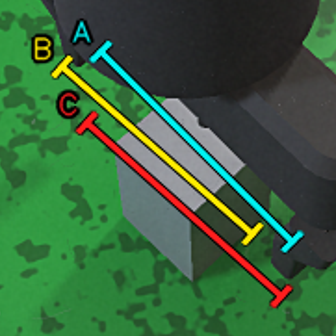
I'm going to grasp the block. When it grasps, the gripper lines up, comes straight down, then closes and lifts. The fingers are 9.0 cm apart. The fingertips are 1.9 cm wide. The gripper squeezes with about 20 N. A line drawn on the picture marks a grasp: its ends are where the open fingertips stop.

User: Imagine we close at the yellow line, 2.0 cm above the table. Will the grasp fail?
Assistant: No.
